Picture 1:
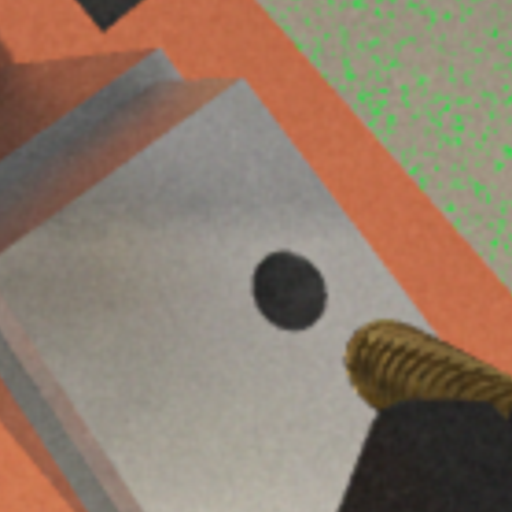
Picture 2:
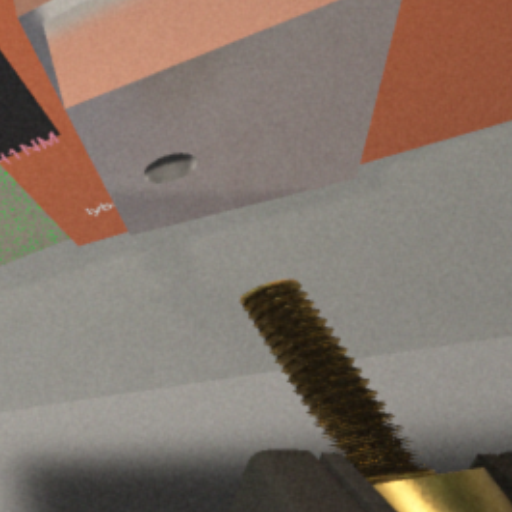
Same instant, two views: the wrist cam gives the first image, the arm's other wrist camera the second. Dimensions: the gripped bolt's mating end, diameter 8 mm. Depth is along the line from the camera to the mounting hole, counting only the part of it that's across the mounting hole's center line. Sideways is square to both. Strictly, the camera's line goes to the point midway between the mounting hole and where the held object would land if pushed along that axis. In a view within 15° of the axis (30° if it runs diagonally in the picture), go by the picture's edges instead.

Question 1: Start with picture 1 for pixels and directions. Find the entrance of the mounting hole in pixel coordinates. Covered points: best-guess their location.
[289, 290]
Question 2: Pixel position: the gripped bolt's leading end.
[390, 365]
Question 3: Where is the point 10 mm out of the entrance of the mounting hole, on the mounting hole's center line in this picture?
[351, 312]
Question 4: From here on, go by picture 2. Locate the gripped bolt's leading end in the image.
[267, 291]
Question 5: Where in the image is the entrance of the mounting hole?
[169, 168]
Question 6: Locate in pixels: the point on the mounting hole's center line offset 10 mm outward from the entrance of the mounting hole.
[189, 217]
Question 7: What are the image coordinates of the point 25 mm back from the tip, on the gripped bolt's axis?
[405, 500]
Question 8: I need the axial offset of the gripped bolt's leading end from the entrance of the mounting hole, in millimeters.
23.2 mm
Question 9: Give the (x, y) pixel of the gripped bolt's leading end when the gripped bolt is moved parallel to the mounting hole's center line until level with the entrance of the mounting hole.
[208, 164]
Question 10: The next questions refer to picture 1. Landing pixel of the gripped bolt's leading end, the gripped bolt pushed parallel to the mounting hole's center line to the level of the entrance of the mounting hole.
[237, 302]
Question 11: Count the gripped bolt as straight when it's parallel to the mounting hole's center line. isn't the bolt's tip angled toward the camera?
no
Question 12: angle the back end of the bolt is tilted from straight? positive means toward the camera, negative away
+6°
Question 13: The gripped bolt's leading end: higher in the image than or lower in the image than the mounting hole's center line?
lower
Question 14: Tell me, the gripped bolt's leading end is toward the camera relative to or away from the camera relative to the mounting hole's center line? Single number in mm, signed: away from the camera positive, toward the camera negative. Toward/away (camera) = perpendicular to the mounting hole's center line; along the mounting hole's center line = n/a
-5.3
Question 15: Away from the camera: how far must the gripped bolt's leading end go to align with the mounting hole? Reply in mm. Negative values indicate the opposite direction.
+5.3
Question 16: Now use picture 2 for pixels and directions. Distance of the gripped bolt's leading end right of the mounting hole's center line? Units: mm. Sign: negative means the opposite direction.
+5.6
